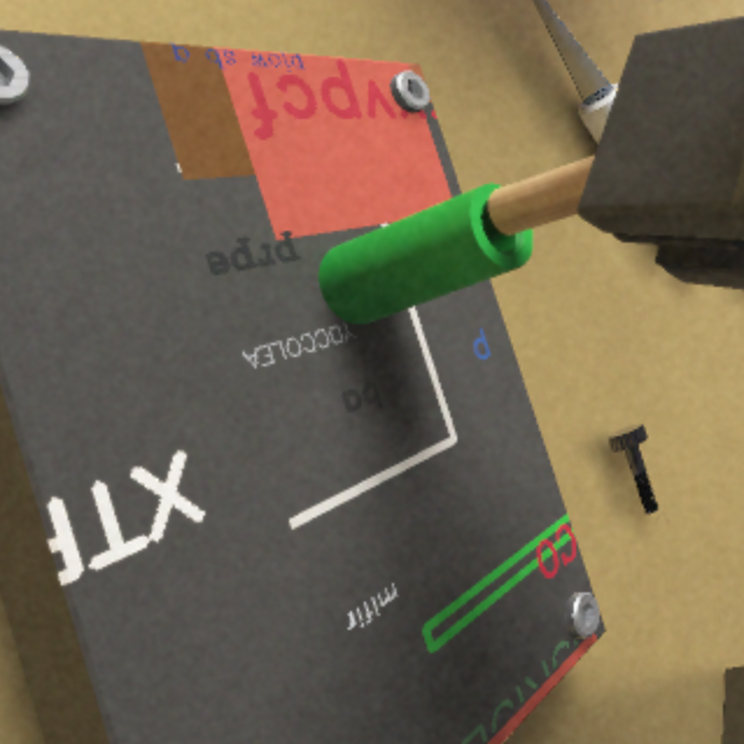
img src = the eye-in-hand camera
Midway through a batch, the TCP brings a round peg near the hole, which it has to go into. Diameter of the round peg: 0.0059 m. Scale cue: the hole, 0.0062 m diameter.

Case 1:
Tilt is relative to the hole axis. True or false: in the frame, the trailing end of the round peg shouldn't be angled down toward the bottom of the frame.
True
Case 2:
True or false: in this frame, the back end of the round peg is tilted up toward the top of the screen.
False
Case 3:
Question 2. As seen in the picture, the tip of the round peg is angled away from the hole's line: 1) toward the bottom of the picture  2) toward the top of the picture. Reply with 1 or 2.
2
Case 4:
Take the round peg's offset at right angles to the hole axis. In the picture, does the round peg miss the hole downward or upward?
It misses upward in the picture.
